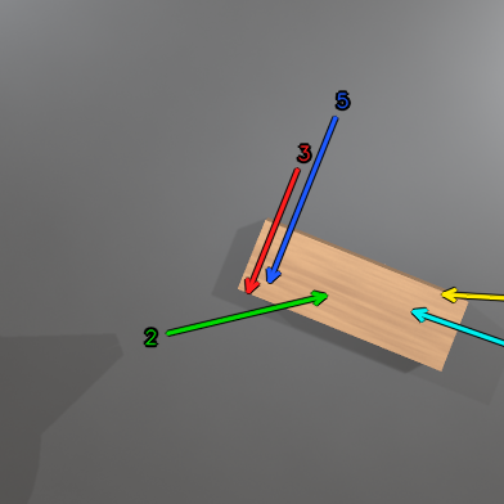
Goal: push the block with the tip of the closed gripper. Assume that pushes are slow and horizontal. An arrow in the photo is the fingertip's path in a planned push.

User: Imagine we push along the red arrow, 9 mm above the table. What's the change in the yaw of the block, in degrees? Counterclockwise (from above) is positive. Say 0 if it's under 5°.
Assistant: 33
